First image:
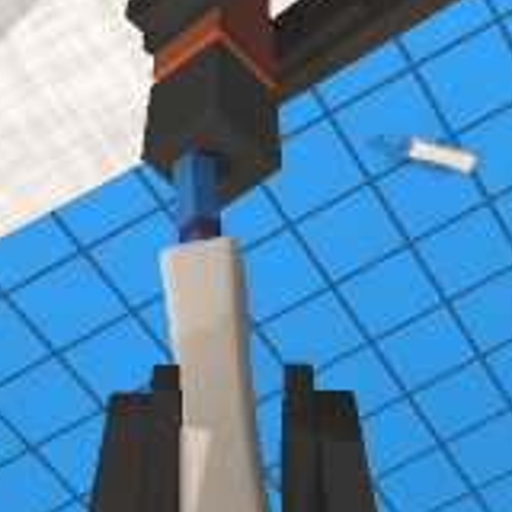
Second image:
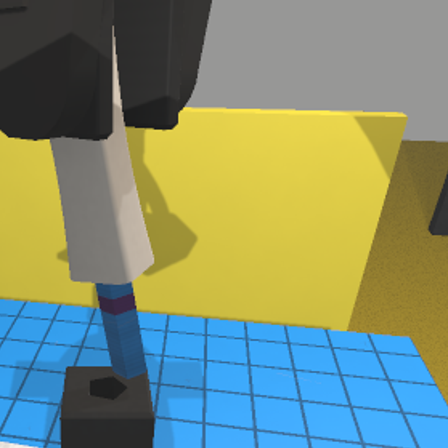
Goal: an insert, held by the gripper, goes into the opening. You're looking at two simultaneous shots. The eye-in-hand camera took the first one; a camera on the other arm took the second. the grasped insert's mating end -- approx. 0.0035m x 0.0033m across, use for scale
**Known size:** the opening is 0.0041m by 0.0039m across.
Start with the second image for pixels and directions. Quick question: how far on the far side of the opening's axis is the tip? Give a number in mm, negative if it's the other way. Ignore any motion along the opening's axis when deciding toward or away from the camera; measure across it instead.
0

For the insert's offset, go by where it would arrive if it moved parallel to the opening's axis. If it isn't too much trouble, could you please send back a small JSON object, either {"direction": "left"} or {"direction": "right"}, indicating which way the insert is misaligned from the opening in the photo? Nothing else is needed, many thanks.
{"direction": "right"}

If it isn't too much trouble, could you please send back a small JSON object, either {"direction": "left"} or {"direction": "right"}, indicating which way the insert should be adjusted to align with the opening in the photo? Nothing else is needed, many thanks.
{"direction": "left"}

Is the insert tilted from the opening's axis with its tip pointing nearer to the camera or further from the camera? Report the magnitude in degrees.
Nearer, 1°
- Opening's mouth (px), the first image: (211, 166)
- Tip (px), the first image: (193, 164)
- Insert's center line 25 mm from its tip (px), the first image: (221, 446)
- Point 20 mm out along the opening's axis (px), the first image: (206, 344)
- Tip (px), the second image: (131, 369)
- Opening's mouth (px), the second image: (106, 387)
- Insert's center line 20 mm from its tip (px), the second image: (94, 172)
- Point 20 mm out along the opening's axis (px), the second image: (107, 195)
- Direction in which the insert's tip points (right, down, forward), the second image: [0.18, 0.91, 0.37]
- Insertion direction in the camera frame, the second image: [0.00, 0.92, 0.39]
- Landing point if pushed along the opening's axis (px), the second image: (130, 388)
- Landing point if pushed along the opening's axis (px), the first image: (194, 148)
